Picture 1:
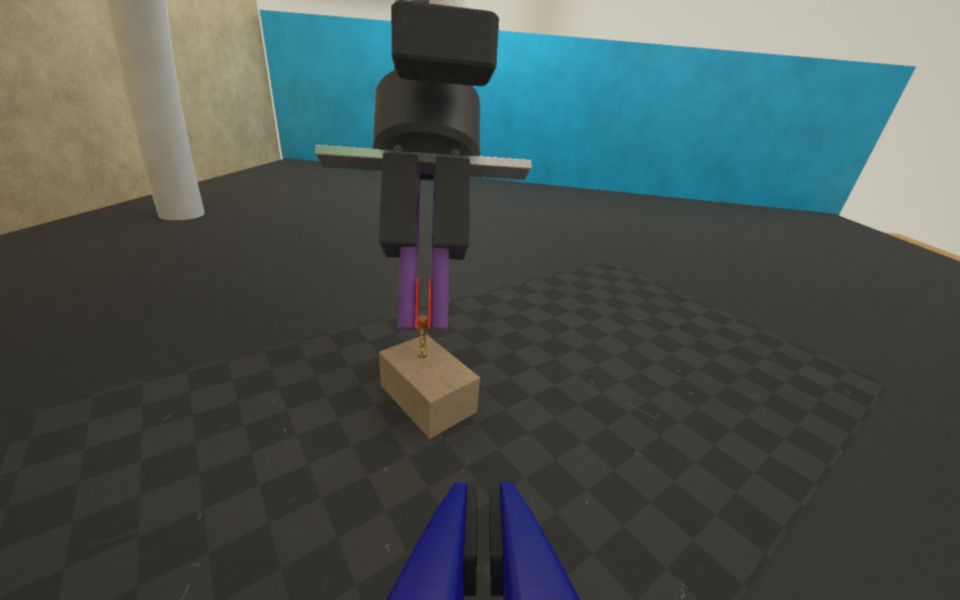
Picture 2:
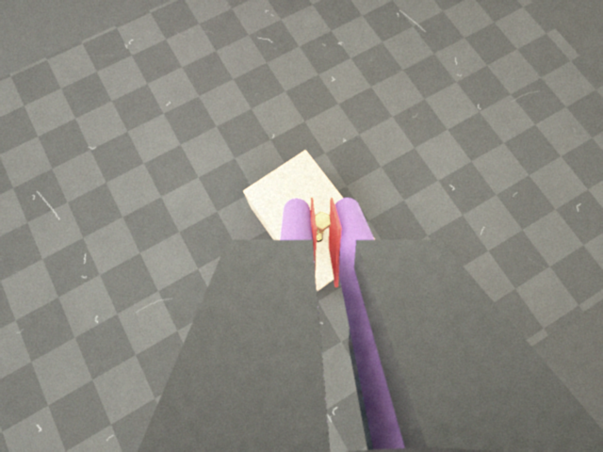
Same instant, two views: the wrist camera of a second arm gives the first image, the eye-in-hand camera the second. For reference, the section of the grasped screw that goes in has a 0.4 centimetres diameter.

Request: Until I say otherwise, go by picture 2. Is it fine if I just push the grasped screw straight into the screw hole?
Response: Yes. It's lined up and straight, so push it straight in.
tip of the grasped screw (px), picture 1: (422, 354)
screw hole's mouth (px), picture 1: (422, 355)
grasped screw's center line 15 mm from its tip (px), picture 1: (422, 334)
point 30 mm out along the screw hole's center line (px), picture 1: (423, 313)
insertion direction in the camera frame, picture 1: [-0.08, 0.88, 0.47]
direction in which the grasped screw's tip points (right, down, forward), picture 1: [-0.08, 0.88, 0.47]
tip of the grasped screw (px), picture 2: (318, 235)
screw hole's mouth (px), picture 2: (318, 236)
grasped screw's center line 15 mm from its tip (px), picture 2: (320, 227)
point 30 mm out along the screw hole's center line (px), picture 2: (322, 219)
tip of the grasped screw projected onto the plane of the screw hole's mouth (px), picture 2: (318, 236)
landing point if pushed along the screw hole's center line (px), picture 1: (422, 355)
